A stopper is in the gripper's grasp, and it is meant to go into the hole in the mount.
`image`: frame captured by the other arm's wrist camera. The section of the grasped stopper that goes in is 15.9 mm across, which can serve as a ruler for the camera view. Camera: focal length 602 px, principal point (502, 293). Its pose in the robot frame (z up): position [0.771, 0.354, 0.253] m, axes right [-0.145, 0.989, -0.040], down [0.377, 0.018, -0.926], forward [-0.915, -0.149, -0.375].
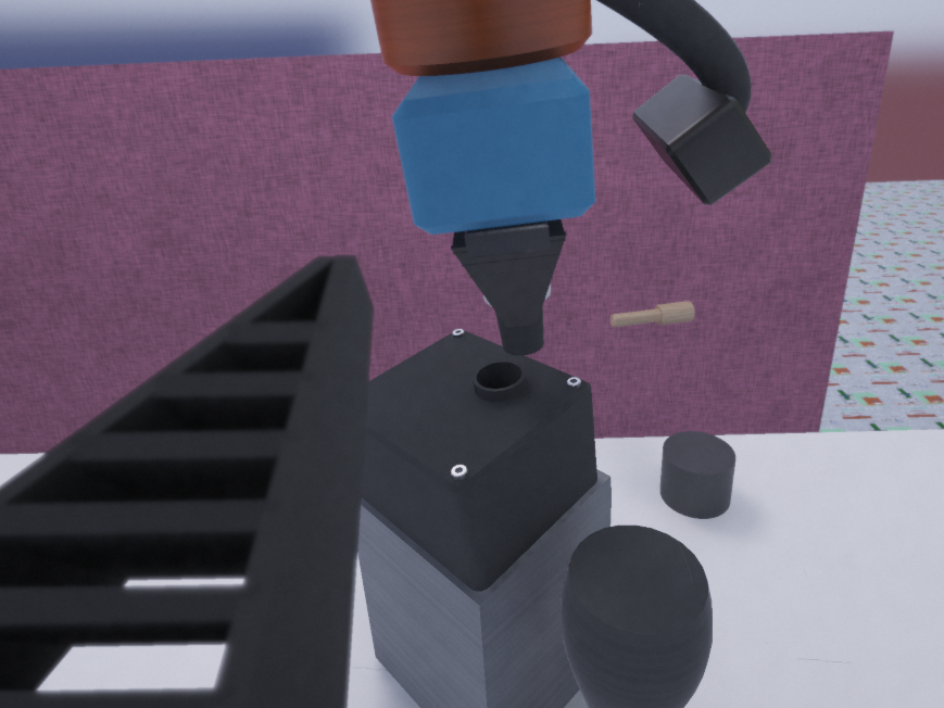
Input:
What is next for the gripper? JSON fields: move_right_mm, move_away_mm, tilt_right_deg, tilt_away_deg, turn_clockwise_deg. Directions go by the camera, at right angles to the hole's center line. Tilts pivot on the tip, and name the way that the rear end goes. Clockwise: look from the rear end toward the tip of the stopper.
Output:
{"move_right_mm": -9.8, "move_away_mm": 0.9, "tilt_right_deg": 0, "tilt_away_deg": -2, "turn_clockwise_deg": 0}
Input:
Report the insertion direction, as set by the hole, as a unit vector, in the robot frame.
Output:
[-0.09, 0.07, -0.99]
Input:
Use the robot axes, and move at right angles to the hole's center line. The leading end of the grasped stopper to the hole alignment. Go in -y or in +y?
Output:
-y
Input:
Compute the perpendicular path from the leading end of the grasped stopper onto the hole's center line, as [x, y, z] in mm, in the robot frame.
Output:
[1.1, -9.8, -0.8]
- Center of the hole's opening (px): (499, 374)
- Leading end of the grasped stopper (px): (523, 344)
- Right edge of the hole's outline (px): (521, 371)
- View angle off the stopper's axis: 60°
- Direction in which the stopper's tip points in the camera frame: [0.12, 0.90, 0.42]
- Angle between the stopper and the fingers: 3°
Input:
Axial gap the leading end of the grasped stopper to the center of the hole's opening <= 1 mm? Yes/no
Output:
No
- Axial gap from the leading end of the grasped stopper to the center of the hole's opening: 11.5 mm
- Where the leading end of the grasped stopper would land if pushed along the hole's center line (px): (526, 372)
